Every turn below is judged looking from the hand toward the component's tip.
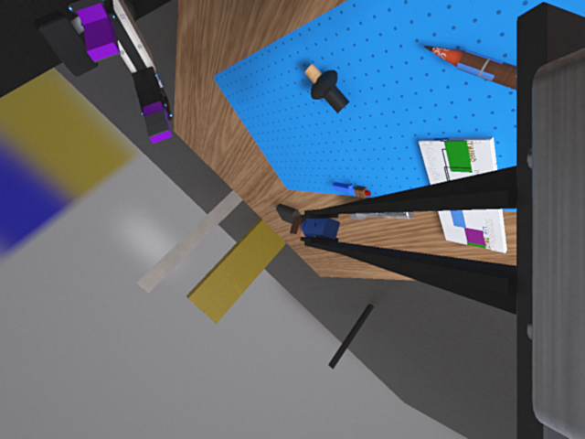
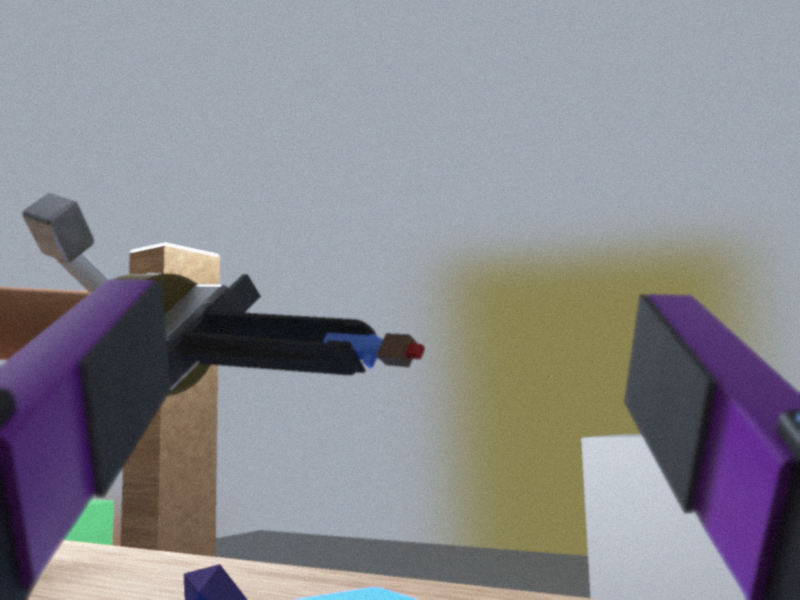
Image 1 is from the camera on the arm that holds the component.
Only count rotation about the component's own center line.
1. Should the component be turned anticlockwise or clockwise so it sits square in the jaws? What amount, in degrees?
Anticlockwise, 17.5 deg
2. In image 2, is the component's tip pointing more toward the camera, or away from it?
Toward
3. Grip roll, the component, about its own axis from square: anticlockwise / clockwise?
Clockwise
